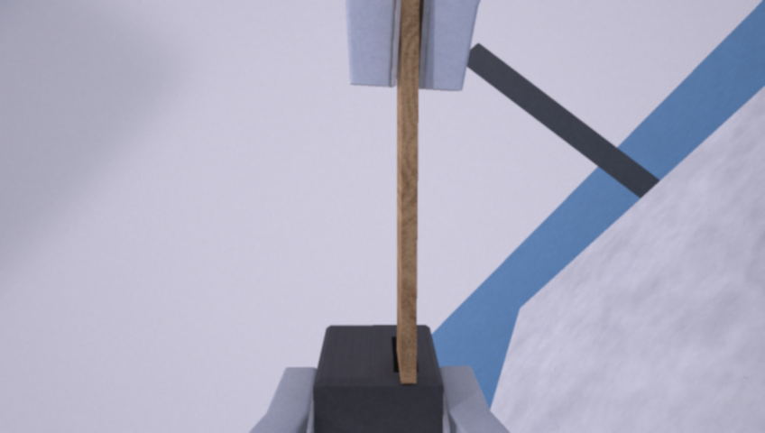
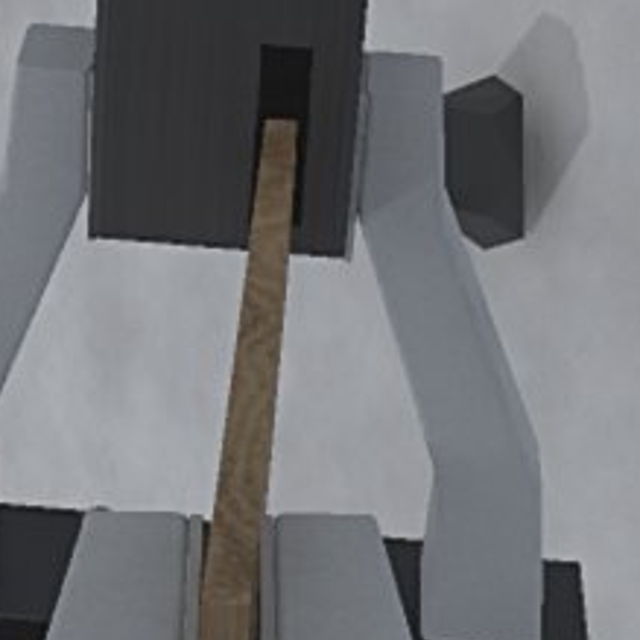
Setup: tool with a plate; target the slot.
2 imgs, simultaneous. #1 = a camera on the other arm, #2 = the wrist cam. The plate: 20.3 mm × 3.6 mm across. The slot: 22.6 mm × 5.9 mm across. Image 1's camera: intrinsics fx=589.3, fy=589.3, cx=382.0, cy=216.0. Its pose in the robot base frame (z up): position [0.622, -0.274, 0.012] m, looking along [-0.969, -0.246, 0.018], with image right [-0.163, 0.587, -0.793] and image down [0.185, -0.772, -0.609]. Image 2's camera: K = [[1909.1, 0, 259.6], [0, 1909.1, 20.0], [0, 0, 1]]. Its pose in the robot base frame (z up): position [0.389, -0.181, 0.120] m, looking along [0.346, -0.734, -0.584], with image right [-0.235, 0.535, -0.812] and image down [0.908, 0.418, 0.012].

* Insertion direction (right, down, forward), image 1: [0.00, 0.98, 0.19]
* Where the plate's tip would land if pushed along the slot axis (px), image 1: [405, 365]
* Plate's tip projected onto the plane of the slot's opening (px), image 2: [277, 198]
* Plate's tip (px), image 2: [277, 198]
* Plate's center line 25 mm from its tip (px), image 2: [265, 300]
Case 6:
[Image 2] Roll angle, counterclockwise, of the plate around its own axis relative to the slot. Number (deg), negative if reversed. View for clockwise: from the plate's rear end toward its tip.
1
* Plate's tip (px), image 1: [405, 365]
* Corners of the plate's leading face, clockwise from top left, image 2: [266, 118], [297, 120], [287, 276], [258, 274]
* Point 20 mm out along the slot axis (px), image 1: [404, 279]
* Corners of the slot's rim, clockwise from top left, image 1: [391, 336], [412, 336], [418, 371], [394, 372]
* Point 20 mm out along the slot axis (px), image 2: [272, 213]
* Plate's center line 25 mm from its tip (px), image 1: [406, 268]
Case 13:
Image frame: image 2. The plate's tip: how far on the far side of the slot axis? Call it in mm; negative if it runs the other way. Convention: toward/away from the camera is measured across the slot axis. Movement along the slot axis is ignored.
7.7
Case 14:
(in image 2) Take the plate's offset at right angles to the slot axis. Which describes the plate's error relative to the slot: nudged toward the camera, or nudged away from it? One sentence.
It's nudged away from the camera.
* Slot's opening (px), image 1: [404, 352]
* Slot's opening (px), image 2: [281, 138]
